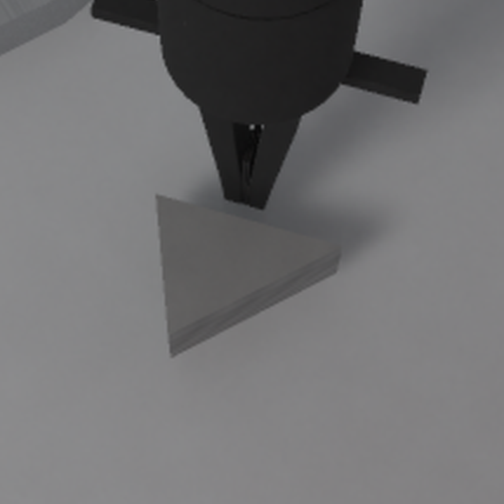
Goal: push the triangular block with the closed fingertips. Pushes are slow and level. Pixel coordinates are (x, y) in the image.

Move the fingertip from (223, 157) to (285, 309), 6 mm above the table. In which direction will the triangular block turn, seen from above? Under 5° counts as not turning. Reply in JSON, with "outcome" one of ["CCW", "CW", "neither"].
{"outcome": "CW"}
